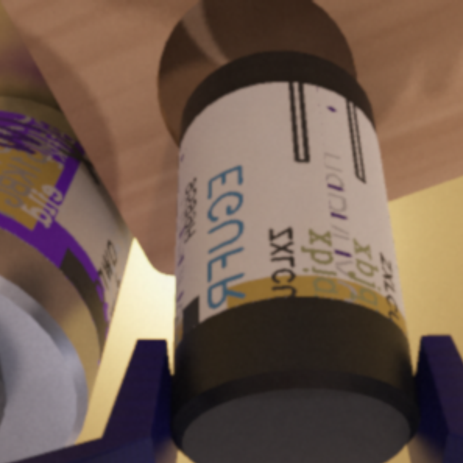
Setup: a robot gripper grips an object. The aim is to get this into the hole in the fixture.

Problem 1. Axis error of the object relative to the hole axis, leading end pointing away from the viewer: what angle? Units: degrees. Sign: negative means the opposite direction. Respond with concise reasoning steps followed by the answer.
If it were straight, the object would be seen about 21° from end-on
It's seen about 42° from end-on
Its rear end leans 42 - 21 = 21° away from the viewer, so its leading end points toward the viewer
So: -21

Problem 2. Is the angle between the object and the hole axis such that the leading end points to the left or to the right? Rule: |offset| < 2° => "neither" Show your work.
Leading end at (276,128)
50 mm back along its center line: (288,322)
If it were straight, that would be at (282,242)
The difference has a component of 6.3 px to the right
At about 5.85 px/mm, that's 6.3 / 5.85 = 1.1 mm
Its rear end leans asin(1.1 / 50) = 1° that way, so its leading end points to the left
So: neither

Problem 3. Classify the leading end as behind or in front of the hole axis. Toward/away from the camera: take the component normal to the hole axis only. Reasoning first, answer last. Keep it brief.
Leading end at (276,128), hole at (257,93)
Gap along the axis ≈ 6.8 mm
Pushed straight in, it lands at (276,117)
Its miss has a component of 24.1 px away from the viewer
Scale that way ≈ 4.6 px/mm
Offset = 24.1 / 4.6 = 5.2 mm
So: Behind
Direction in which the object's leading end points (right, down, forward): [-0.04, -0.86, 0.50]
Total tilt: 21°
